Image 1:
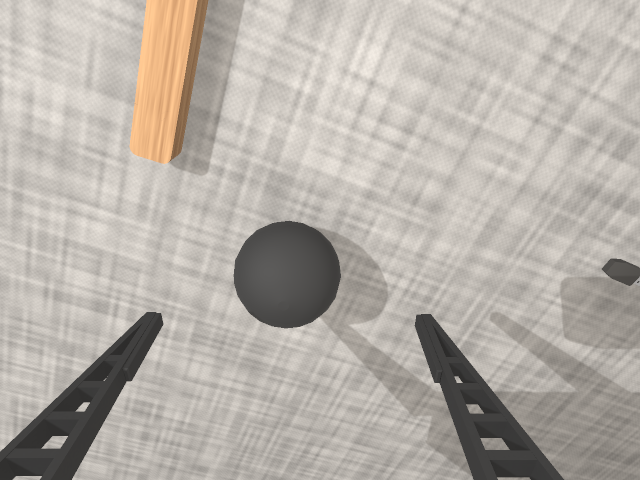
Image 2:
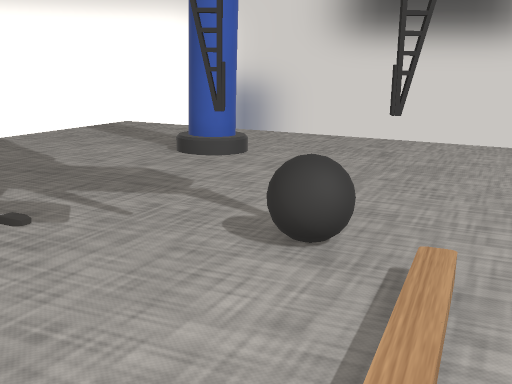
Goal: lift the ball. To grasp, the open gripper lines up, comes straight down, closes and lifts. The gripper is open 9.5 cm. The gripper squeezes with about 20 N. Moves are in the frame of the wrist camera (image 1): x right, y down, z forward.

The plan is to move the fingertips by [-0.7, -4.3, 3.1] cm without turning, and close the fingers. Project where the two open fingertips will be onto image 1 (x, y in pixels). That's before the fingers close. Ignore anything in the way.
[175, 209] and [383, 211]

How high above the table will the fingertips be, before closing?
3.3 cm

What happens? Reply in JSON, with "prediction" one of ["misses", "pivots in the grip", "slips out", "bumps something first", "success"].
{"prediction": "misses"}

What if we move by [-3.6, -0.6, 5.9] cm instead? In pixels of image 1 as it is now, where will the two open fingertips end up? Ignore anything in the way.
[139, 284] and [319, 286]

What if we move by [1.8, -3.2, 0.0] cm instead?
[209, 233] and [461, 235]

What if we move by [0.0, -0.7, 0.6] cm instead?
[169, 298] and [411, 299]

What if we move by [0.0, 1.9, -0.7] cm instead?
[154, 375] and [419, 377]
